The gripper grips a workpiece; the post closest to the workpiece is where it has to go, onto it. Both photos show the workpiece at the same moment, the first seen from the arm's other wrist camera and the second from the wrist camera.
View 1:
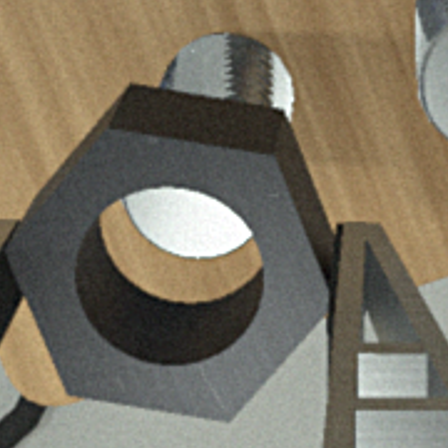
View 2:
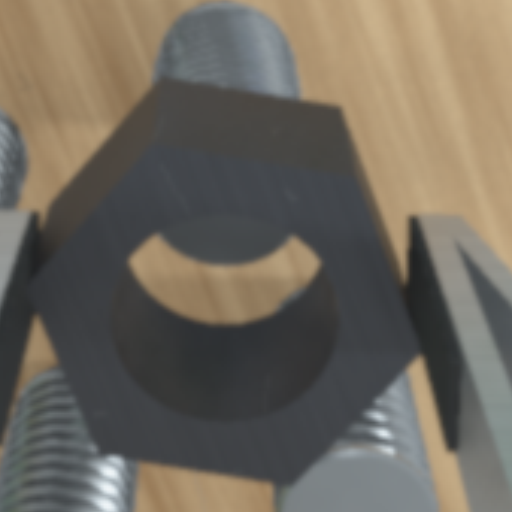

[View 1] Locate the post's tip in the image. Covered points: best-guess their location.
x=196, y=189
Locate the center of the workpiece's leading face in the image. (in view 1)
x=187, y=220
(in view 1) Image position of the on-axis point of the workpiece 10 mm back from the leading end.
x=174, y=261
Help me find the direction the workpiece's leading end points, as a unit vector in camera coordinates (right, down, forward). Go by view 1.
[0.02, -0.20, 0.98]
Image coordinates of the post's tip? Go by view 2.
x=225, y=191
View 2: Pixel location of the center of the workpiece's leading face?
x=224, y=232
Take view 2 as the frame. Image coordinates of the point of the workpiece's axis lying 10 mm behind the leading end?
x=224, y=294
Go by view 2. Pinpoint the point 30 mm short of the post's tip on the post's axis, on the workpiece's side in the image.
x=225, y=390
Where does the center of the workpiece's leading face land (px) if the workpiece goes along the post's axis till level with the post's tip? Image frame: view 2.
x=224, y=189
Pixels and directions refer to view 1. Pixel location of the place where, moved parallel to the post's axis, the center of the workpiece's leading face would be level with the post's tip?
x=197, y=190
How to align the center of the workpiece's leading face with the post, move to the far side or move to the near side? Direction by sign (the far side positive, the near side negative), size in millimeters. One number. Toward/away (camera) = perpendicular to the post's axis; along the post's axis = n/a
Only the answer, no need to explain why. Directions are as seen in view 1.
-0.1
